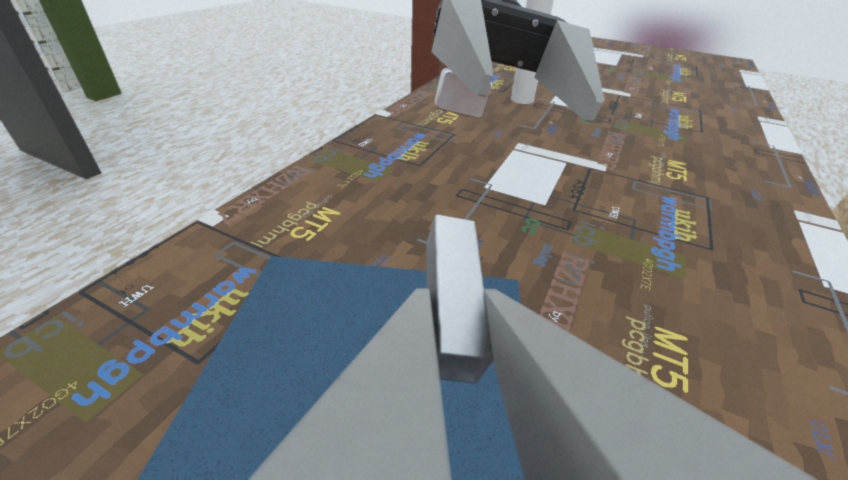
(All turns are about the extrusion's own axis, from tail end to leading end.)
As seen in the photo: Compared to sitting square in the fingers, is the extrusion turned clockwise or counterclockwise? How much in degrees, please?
Clockwise, 12 deg
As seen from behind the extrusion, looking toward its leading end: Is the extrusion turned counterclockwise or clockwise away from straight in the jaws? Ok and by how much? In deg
Clockwise, 12 deg
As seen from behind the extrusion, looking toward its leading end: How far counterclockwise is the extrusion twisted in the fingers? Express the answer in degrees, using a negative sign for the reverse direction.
-12
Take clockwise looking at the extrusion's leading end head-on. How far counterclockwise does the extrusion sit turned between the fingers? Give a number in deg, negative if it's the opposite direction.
12
